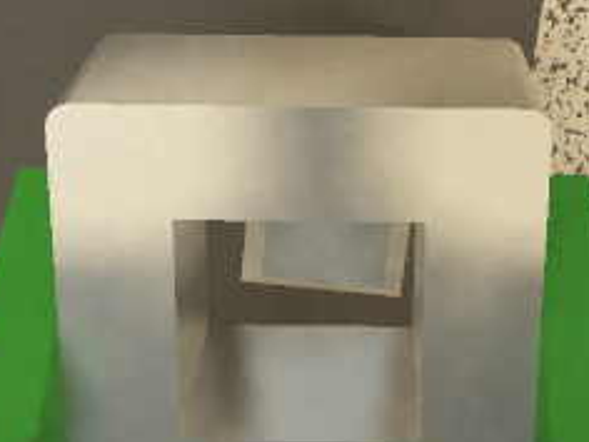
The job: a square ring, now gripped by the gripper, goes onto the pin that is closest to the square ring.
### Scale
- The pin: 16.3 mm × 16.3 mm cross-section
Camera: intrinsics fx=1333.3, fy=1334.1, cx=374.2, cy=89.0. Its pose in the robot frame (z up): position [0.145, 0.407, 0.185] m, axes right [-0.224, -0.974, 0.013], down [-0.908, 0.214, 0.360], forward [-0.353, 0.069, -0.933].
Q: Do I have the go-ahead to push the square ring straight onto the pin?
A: No. Tilt the square ring's rear end 3° farther from the camera, pivoting on its leading end. Roll it 6° clockwise, as seen from its rear end. Shift the square ring 2 mm right. Then slide it straight on.

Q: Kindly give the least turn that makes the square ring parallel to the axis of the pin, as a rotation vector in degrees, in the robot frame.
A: [0, -3, 0]

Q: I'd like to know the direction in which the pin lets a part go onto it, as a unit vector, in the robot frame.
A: [0.00, 0.00, -1.00]

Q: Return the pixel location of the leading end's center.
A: (310, 232)

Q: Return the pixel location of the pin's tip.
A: (328, 226)

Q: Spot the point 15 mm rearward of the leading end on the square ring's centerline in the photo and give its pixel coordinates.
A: (303, 302)

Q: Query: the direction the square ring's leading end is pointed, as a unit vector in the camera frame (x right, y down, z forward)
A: [0.00, -0.31, 0.95]

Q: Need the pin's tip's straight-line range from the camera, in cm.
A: 13.2 cm

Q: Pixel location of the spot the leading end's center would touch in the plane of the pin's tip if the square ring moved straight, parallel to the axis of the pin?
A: (311, 225)
